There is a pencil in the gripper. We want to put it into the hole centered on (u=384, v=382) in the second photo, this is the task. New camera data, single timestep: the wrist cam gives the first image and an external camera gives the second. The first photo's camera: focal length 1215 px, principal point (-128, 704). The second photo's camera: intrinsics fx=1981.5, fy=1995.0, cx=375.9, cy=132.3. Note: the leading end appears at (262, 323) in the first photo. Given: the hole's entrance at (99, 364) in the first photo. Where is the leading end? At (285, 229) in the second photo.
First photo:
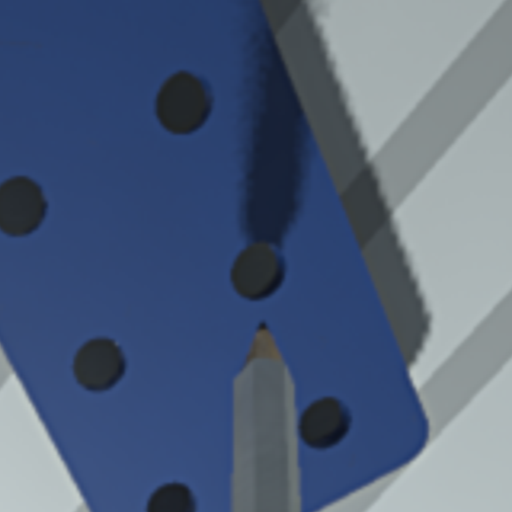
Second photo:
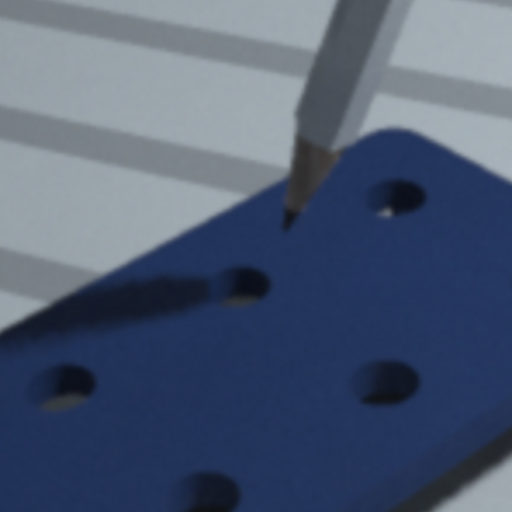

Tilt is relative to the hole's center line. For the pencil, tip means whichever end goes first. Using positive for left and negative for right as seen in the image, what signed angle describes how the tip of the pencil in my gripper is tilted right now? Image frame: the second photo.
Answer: 20°

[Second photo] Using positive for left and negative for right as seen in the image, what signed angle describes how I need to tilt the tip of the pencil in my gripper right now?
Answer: -20°

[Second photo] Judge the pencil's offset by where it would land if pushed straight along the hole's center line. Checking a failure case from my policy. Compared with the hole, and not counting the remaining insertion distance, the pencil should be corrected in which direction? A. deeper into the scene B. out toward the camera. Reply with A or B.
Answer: B

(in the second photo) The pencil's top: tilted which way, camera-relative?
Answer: Toward the camera.

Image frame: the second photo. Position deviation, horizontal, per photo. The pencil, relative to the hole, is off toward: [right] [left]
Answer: Left

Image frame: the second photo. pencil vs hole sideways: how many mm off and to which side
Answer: 12.7 mm, left
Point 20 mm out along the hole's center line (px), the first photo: (118, 385)
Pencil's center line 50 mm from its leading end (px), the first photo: (265, 476)
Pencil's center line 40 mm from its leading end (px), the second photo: (364, 28)
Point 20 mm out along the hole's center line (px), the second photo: (376, 268)
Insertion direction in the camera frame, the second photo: [0.05, 0.84, 0.53]
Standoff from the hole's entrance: 9.7 mm
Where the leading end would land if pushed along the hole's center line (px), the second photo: (289, 281)
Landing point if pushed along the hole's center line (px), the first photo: (247, 315)

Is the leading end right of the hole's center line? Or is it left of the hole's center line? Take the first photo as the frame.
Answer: Right
